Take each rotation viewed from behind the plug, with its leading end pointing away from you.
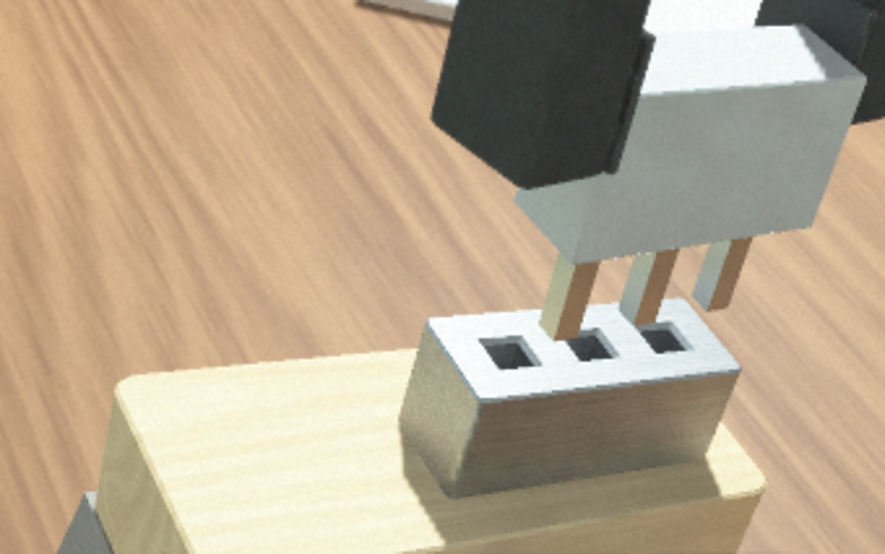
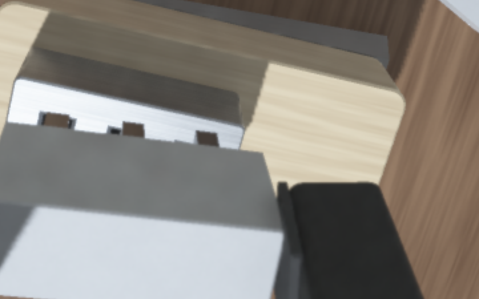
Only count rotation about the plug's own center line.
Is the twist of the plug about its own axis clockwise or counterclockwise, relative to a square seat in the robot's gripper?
clockwise
